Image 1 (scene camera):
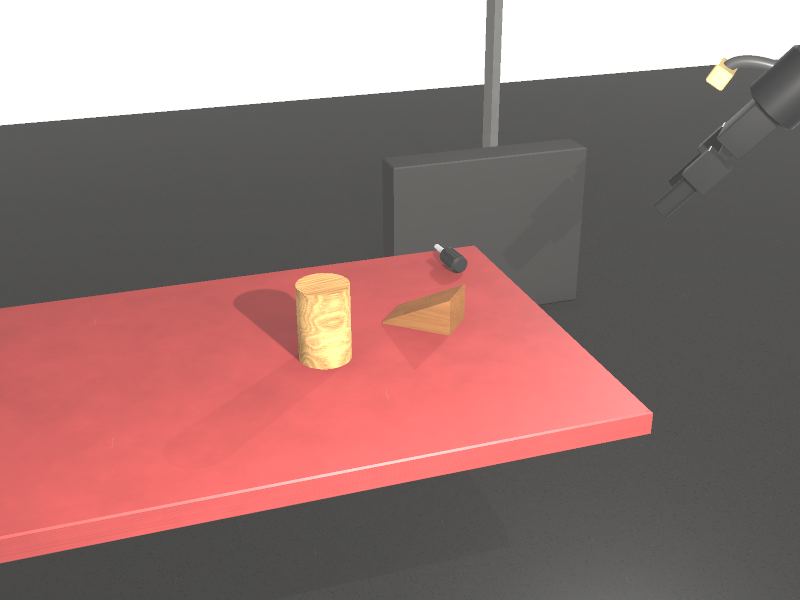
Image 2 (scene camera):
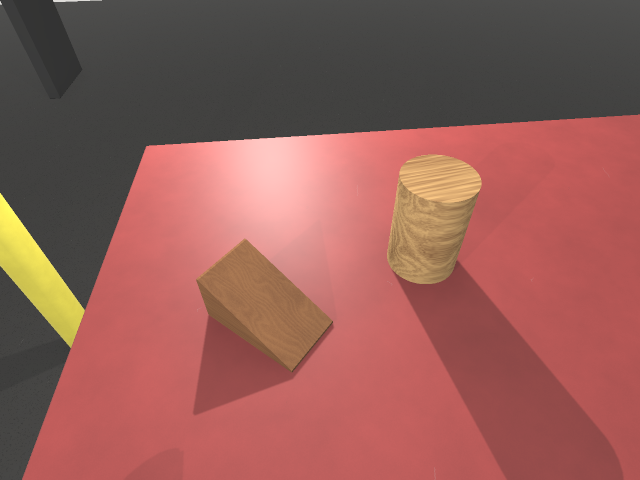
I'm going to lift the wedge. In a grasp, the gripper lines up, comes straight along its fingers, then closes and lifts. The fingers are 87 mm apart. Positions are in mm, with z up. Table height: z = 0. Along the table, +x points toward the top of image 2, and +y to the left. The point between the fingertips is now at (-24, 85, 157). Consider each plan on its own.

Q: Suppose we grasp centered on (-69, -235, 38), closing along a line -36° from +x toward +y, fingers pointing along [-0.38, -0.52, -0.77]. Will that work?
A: No

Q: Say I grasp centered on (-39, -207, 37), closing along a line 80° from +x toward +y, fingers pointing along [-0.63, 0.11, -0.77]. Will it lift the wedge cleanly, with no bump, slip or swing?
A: No.

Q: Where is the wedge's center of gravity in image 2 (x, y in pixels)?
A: (255, 299)

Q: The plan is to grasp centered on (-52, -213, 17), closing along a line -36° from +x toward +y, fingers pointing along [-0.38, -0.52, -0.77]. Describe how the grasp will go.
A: It's held firmly, and lifts cleanly.

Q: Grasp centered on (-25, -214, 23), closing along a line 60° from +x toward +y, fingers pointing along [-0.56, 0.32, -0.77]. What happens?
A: It slips out of the fingers as they lift.

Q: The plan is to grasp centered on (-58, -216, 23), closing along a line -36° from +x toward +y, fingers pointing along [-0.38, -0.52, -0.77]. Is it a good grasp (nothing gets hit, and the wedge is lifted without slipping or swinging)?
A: Yes.

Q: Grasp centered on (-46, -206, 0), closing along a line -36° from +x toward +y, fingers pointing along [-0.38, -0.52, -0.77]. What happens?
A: A finger hits the table on the way in.

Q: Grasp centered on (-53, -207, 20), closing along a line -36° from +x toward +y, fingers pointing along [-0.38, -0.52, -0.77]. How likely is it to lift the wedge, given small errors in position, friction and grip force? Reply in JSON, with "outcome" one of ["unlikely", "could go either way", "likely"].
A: {"outcome": "likely"}

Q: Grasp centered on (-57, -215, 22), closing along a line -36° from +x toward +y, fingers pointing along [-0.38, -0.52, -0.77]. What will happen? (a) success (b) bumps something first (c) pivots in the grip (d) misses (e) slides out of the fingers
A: a

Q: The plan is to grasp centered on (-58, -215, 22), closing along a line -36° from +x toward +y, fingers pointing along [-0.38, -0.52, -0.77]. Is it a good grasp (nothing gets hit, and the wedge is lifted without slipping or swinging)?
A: Yes.
